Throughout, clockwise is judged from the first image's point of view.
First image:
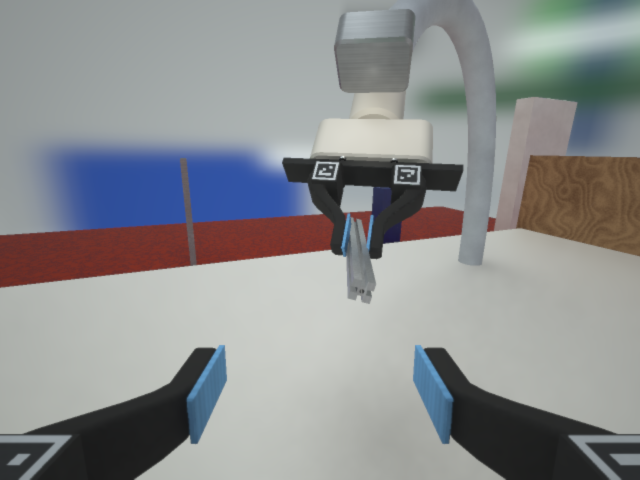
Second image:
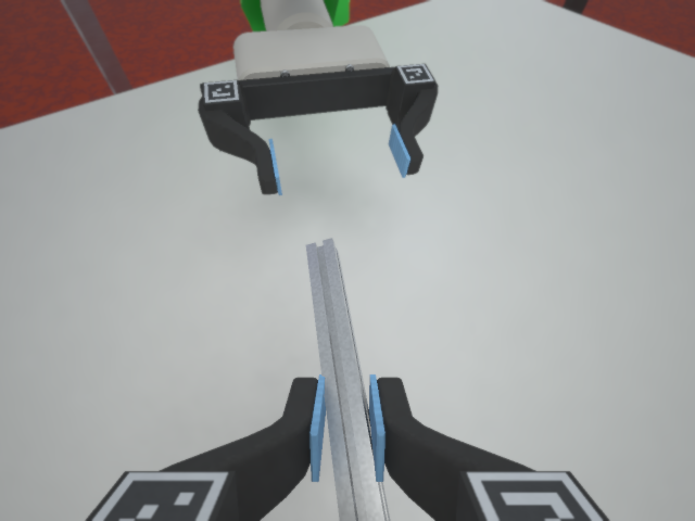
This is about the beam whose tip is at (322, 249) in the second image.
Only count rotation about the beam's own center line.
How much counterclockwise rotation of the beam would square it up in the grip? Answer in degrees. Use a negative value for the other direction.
12.4
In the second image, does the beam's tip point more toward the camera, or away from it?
away
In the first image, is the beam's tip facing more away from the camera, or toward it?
toward
